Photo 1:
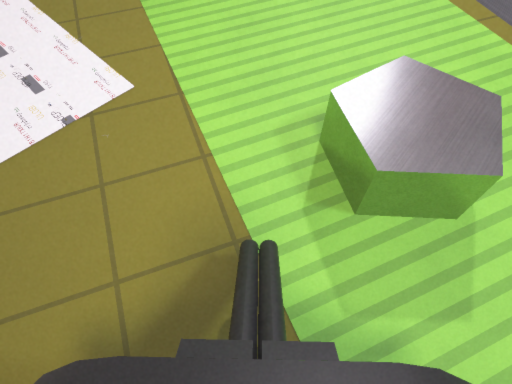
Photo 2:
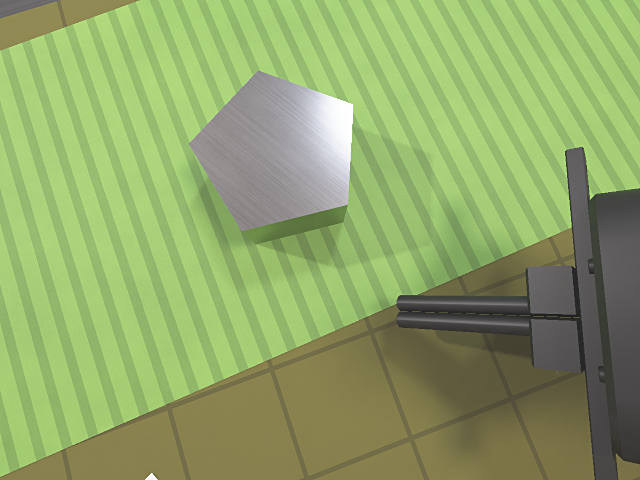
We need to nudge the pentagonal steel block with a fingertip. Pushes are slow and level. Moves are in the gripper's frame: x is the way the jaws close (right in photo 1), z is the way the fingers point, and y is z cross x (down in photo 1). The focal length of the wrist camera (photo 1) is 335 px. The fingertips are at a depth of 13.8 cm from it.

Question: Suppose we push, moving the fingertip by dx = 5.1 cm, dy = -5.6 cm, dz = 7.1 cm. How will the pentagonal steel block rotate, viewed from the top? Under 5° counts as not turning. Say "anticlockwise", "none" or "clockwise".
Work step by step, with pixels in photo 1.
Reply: The push goes from [258, 252] to [352, 102].
In photo 1, it goes mostly up.
The center of mass is at [406, 139].
The push's line passes left of the center of mass.
Pushing up, left of the center of mass, turns it clockwise.
Answer: clockwise
